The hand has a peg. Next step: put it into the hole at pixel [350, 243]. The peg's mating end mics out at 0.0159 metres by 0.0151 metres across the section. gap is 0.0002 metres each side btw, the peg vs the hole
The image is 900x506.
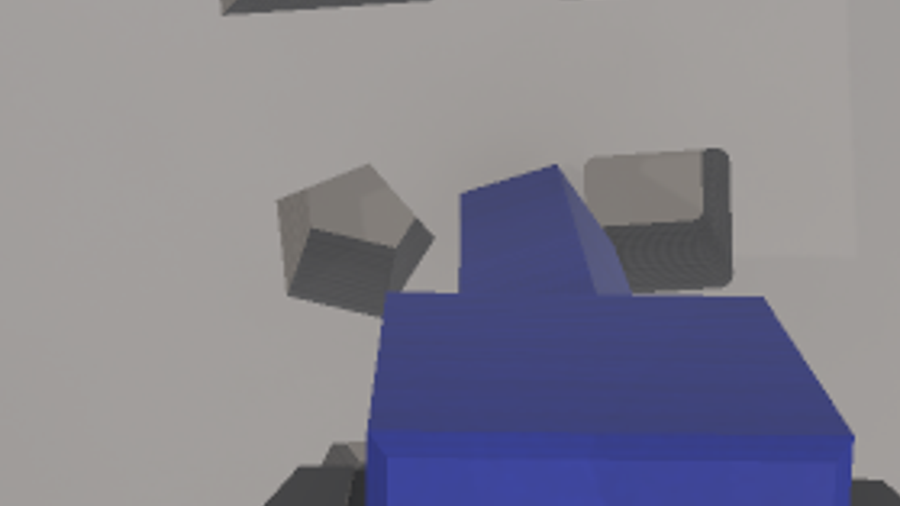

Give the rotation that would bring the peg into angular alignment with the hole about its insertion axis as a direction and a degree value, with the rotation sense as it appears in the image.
anticlockwise 5 deg
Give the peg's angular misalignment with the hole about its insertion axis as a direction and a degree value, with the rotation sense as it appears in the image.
clockwise 5 deg
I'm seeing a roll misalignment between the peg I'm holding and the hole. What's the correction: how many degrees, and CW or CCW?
5° CCW
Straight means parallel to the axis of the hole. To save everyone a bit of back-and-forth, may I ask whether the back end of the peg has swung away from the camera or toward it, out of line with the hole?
Toward
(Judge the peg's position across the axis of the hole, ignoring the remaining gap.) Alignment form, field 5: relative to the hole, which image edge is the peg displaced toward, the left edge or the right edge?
Right edge
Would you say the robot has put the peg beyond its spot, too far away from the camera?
No
